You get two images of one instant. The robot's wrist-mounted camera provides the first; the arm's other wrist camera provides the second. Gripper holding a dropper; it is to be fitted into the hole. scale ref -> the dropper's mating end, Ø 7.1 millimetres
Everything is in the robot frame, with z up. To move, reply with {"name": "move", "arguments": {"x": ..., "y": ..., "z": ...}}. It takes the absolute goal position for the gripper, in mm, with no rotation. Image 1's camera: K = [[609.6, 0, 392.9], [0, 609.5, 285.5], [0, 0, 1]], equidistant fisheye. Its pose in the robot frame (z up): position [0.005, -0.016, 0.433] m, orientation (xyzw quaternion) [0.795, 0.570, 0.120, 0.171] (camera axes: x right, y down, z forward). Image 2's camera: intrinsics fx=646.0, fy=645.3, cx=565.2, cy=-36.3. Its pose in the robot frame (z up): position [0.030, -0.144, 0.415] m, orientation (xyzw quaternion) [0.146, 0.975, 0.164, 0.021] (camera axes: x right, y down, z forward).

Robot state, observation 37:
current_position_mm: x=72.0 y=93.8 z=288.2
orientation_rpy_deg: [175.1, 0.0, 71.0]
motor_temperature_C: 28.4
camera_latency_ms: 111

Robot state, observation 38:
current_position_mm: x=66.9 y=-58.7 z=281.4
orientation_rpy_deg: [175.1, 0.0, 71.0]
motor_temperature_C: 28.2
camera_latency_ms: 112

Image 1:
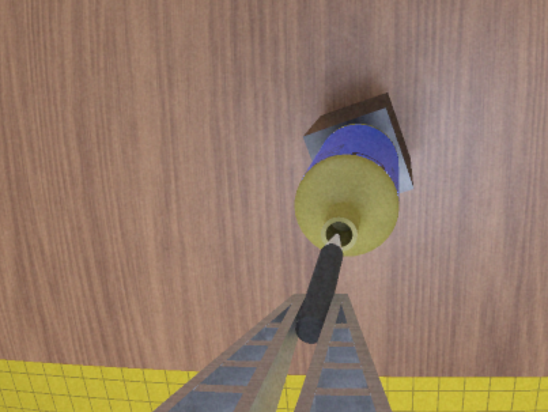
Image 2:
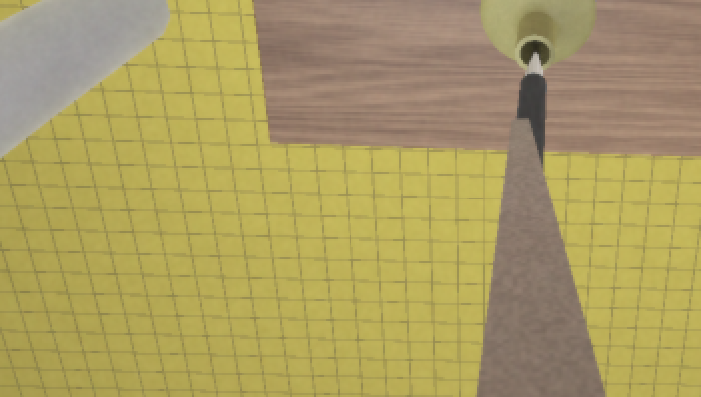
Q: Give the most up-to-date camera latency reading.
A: 112 ms
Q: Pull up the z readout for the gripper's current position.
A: 281.4
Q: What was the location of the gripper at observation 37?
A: x=72.0 y=93.8 z=288.2
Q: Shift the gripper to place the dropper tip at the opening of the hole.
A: {"name": "move", "arguments": {"x": 67.4, "y": -58.3, "z": 279.5}}
